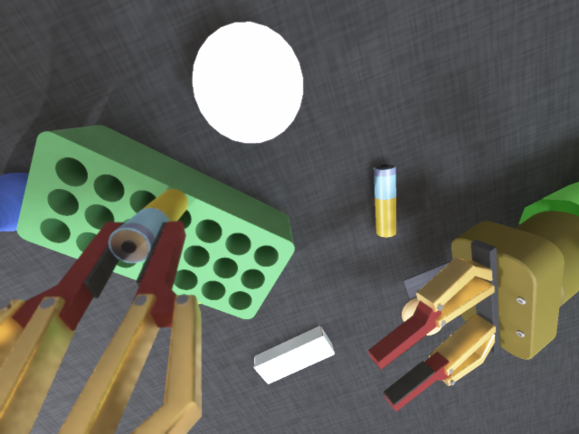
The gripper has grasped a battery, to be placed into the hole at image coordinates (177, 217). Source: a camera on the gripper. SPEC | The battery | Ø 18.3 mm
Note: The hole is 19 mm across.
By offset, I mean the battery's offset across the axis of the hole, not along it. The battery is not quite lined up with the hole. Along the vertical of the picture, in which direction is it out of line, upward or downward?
Upward

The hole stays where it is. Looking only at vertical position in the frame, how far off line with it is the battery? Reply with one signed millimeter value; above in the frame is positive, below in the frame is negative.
+12.6 mm

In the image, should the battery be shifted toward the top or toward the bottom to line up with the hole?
Toward the bottom
